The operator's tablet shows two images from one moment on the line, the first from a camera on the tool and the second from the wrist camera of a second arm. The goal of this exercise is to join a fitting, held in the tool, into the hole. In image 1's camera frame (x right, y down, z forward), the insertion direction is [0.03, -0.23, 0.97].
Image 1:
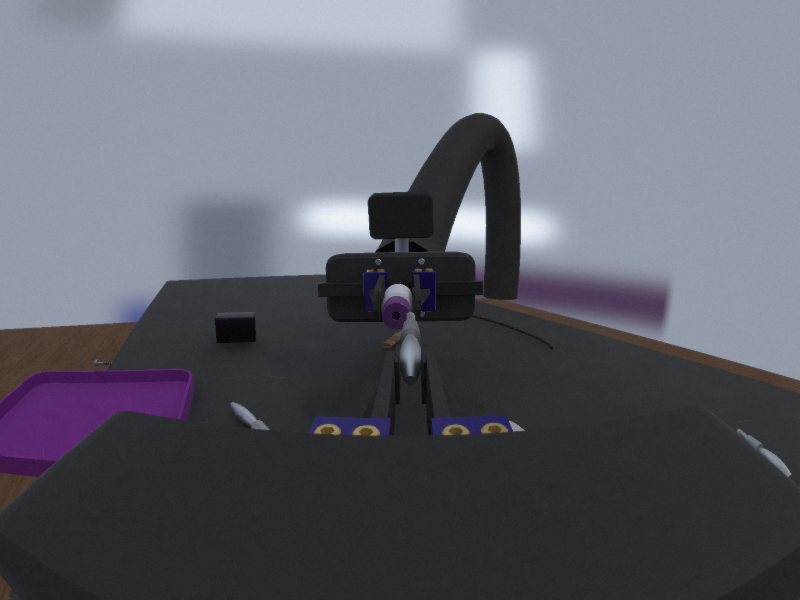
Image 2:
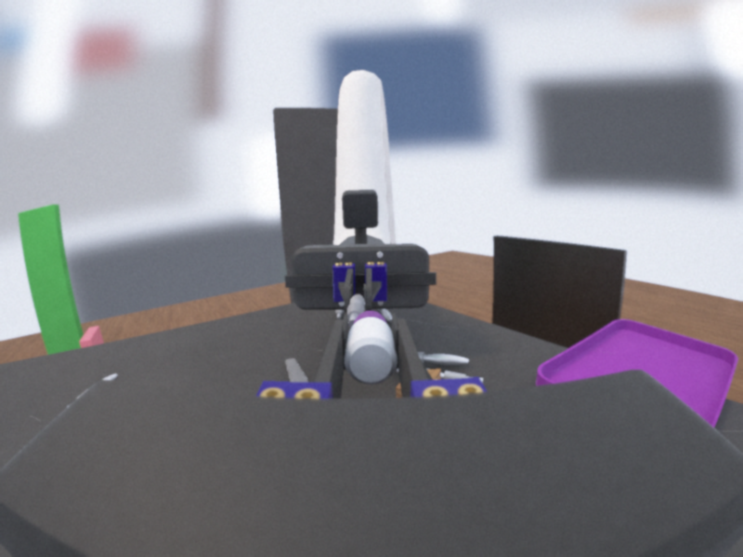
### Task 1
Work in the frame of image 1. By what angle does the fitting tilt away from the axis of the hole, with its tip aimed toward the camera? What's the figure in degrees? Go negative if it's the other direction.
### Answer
3
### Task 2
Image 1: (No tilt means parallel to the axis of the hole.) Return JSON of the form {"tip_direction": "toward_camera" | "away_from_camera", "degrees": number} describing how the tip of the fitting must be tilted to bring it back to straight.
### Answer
{"tip_direction": "away_from_camera", "degrees": 3}
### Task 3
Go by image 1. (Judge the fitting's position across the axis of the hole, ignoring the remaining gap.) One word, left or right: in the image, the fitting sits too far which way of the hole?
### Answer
right
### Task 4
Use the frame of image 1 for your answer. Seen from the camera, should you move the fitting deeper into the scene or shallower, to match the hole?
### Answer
Deeper
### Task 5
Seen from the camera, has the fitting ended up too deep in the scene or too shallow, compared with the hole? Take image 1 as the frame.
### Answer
Too shallow
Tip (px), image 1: (410, 315)
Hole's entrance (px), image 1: (396, 316)
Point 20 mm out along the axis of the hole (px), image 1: (394, 328)
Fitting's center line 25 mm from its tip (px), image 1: (410, 333)
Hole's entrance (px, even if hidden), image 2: (370, 326)
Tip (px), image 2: (353, 324)
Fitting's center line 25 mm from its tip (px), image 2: (355, 312)
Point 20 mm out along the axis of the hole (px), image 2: (369, 314)
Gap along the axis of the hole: 2.2 mm
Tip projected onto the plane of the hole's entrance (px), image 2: (353, 325)
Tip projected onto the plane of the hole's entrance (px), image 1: (410, 314)
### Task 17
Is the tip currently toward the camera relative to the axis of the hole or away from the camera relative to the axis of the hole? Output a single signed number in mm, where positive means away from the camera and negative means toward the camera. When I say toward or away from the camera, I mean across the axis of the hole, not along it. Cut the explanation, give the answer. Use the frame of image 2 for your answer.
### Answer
0.0
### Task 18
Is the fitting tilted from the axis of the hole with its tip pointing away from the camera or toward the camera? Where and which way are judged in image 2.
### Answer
Toward
